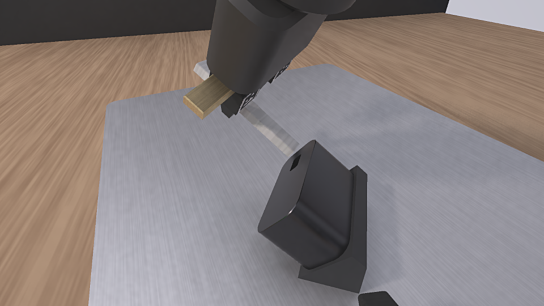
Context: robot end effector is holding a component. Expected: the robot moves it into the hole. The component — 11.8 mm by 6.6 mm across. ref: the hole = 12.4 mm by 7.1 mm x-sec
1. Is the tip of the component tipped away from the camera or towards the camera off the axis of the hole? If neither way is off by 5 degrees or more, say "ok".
towards

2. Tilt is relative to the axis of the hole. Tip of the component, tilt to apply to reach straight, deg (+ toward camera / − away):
-10°

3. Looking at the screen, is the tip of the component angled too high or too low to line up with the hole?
Too low

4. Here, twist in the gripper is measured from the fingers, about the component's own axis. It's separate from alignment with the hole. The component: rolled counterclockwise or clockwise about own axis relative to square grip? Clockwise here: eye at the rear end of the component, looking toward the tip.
counterclockwise

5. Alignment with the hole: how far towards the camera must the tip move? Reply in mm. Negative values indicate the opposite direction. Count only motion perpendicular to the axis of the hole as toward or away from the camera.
16.8

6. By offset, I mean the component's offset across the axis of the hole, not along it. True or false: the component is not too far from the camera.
False

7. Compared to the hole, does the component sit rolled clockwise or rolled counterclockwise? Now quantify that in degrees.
clockwise, 2 degrees

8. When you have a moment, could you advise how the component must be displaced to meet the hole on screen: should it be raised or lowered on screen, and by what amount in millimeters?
Lowered, 5.0 mm

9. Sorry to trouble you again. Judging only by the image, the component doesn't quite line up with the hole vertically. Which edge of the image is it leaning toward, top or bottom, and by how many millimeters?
Top, 5.0 mm

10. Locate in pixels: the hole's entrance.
(295,162)

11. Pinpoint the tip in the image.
(294,150)

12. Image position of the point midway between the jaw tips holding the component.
(238,104)

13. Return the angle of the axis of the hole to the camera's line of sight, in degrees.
74 degrees

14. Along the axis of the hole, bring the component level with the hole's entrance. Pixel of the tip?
(295,151)

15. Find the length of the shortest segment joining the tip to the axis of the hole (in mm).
17.6 mm
